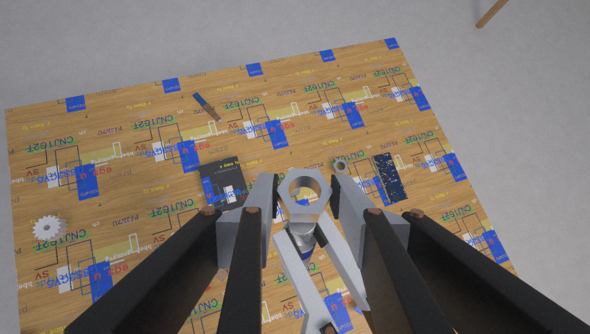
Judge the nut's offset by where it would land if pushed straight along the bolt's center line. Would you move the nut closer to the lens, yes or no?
Yes
